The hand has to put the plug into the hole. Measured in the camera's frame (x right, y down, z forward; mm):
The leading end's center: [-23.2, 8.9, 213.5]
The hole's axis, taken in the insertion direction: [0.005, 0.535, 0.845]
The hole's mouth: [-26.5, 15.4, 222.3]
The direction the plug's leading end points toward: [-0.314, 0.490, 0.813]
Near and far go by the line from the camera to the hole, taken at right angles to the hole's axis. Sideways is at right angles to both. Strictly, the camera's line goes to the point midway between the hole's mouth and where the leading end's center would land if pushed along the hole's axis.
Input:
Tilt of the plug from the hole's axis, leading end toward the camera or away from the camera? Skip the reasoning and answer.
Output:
away
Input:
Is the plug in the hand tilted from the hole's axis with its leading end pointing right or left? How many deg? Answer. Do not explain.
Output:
left, 18°
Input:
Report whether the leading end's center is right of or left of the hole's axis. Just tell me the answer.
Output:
right
